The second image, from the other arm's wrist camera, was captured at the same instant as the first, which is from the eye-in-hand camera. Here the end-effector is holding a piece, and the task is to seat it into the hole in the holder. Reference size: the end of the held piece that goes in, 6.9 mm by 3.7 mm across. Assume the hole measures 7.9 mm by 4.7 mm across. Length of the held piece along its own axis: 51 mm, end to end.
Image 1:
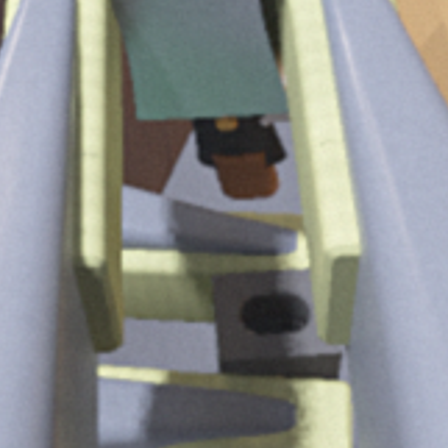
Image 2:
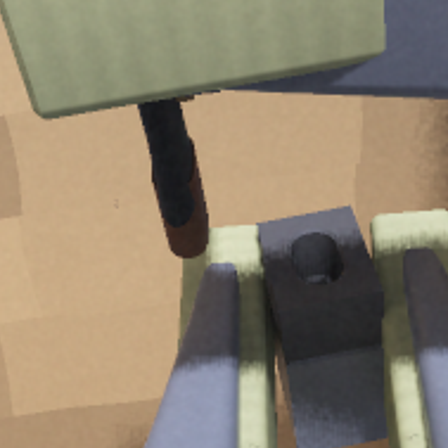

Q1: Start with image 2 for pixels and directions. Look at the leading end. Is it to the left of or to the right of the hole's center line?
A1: Left

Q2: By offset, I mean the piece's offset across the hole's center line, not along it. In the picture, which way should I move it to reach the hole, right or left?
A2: right

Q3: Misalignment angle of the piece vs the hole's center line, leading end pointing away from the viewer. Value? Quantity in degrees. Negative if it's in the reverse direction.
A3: 8

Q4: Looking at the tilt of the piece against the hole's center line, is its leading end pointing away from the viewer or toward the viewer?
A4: Away

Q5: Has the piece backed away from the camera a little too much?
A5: No

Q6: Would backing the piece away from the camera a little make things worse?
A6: No

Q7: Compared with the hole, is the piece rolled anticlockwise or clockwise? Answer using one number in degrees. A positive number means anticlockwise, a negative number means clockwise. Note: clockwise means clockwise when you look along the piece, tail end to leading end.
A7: -8
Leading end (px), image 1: (250,186)
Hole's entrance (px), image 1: (275,312)
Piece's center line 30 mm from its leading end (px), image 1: (205,28)
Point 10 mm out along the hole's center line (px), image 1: (276,271)
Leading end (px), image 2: (189,231)
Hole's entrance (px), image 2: (316,255)
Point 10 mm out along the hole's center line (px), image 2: (309,177)
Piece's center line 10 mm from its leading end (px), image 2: (171,156)
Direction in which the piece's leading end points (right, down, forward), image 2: [0.11, 0.62, 0.77]
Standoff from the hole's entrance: 7.4 mm
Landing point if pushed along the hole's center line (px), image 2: (200,287)
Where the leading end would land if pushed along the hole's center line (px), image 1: (250,217)
